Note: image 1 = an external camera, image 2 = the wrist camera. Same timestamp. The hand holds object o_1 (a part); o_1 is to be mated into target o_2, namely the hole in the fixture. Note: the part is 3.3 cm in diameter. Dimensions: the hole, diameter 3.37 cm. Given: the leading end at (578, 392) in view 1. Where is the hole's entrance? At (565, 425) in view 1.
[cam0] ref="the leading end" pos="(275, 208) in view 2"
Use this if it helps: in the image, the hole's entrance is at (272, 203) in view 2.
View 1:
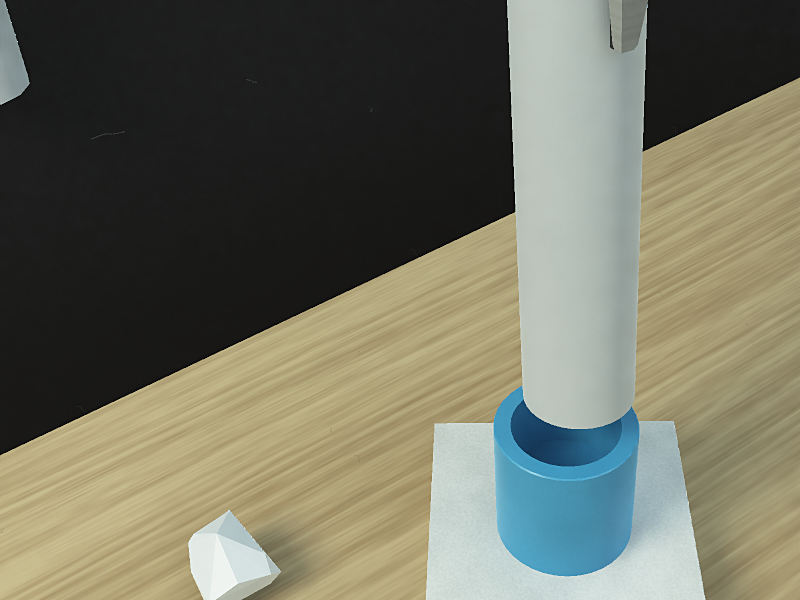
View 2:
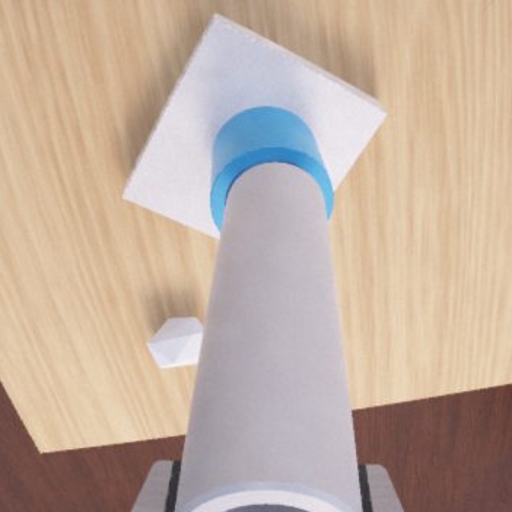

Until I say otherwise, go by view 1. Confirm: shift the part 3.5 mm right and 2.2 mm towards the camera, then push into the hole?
Not yet. That move goes the wrong way. Tilt the part's rear end 5 degrees towards the camera, pivoting on its leading end. Shift the part 3.5 mm left and 2.2 mm towards the camera. Then push it straight in.
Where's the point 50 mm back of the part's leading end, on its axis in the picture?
(577, 250)
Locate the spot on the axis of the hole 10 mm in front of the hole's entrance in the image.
(566, 401)
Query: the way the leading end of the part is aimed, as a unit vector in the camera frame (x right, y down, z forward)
[0.09, 0.82, 0.56]
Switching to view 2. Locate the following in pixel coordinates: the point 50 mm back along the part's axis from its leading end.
(273, 287)
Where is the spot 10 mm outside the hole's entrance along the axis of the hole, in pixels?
(274, 216)
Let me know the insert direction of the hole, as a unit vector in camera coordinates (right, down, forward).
[-0.10, -0.63, 0.77]
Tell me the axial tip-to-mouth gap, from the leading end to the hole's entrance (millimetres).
11.9 mm
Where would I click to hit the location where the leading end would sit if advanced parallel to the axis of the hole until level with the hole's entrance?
(273, 193)
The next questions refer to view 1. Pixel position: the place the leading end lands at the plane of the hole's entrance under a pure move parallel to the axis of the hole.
(577, 420)
